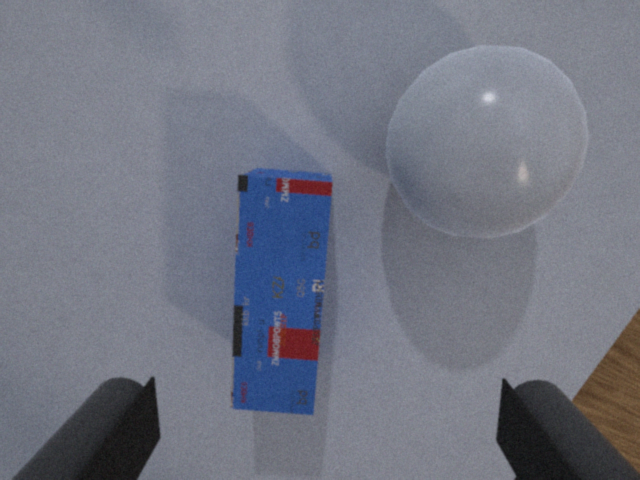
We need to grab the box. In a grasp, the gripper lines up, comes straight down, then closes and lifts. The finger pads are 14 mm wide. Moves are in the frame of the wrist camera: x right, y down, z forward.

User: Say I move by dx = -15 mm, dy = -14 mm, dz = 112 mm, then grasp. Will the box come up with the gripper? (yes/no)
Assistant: yes

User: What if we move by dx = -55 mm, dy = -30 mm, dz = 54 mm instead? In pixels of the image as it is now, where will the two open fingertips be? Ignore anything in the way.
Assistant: [55, 253] and [262, 253]
